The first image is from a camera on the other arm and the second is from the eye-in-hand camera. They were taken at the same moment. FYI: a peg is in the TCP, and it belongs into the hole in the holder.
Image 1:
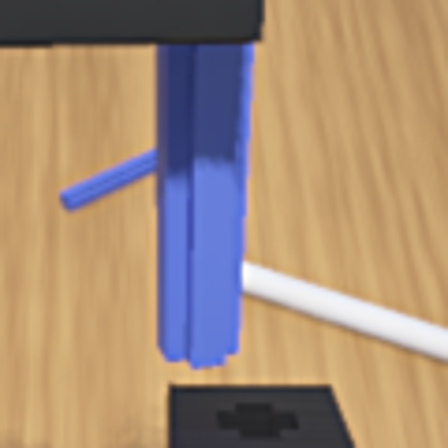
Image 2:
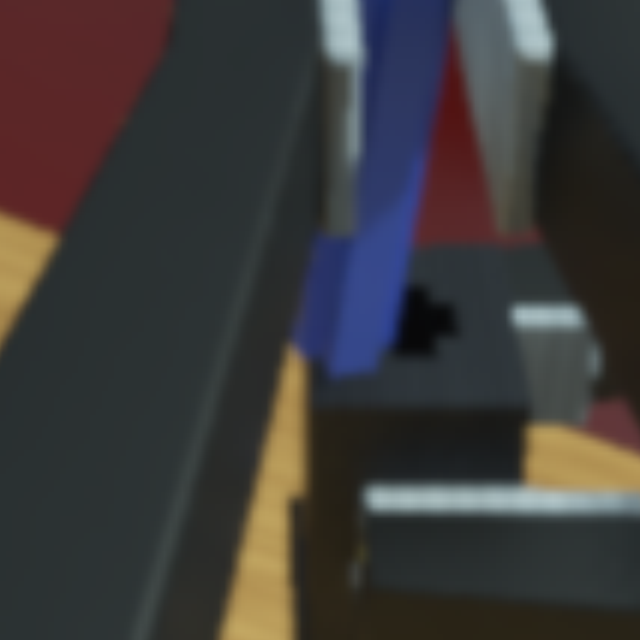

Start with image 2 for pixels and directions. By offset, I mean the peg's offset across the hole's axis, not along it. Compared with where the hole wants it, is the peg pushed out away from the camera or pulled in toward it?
Pulled in

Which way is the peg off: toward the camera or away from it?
Toward the camera, 7.1 mm.

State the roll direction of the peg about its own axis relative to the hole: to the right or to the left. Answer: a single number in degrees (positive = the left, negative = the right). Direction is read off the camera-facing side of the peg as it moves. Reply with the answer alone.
-15

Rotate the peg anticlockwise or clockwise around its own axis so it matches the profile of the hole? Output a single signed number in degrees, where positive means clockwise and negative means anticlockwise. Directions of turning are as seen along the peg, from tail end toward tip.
15

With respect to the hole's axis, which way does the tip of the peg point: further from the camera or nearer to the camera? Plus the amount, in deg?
0°

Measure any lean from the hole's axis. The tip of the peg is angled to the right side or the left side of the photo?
It is angled to the left side.
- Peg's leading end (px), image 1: (197, 352)
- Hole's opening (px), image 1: (257, 420)
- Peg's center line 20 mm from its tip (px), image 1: (201, 176)
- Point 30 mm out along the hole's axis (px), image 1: (276, 133)
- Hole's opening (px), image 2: (410, 320)
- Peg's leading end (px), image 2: (336, 337)
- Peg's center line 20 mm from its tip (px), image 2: (364, 167)
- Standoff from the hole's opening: 5.0 mm
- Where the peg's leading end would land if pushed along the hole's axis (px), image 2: (336, 377)
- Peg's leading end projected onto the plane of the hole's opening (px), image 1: (195, 392)
